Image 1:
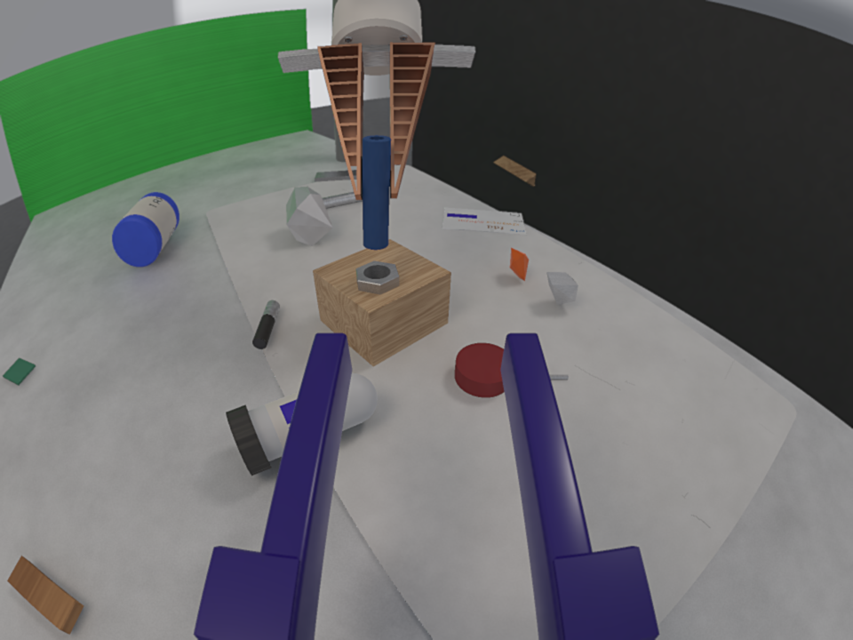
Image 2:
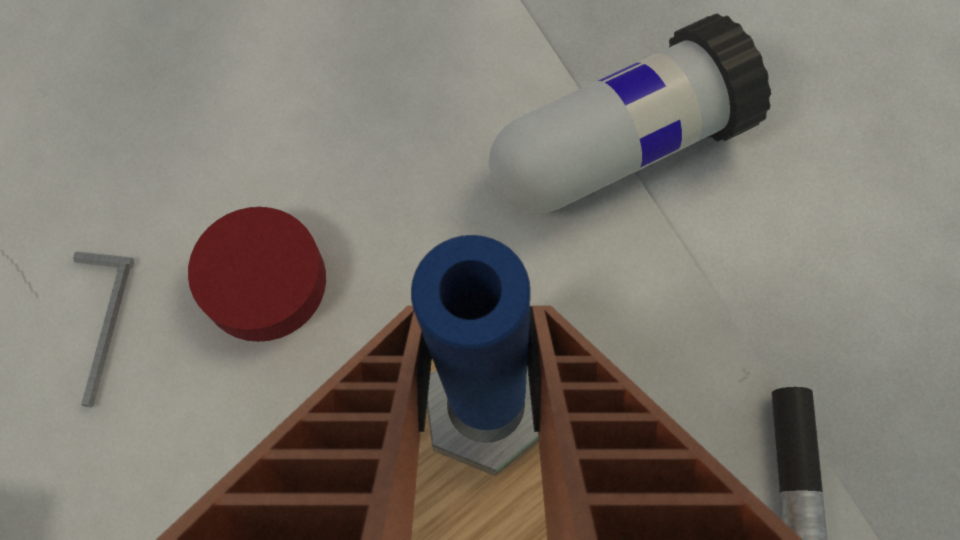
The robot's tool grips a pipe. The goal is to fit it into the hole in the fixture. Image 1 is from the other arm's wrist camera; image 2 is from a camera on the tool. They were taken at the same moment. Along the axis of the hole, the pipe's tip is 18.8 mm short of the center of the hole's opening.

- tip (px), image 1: (375, 244)
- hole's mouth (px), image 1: (377, 271)
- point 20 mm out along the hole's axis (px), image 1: (375, 243)
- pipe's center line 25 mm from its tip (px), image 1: (375, 205)
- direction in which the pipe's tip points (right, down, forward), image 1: [-0.06, 0.80, 0.60]
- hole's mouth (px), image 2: (485, 403)
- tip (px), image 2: (486, 390)
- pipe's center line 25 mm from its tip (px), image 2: (481, 361)
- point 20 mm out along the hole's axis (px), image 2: (486, 383)
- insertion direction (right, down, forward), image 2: [0.00, 0.34, 0.94]
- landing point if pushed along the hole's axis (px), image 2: (485, 409)
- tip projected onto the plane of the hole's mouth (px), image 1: (377, 270)
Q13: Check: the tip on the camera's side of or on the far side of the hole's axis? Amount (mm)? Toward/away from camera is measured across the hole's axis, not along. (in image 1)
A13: 1.3 mm to the far side
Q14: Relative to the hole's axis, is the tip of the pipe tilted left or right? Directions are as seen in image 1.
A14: left
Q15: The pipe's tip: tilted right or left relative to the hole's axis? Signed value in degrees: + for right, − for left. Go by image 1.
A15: -2
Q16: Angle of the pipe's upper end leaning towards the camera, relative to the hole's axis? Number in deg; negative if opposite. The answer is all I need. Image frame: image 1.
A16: -1
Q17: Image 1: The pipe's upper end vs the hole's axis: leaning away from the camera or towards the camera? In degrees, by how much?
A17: 1 degree away
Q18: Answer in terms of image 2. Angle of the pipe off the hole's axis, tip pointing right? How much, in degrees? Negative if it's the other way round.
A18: 2
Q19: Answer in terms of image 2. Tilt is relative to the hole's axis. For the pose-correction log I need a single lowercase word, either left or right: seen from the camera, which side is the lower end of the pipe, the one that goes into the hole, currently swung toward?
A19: right
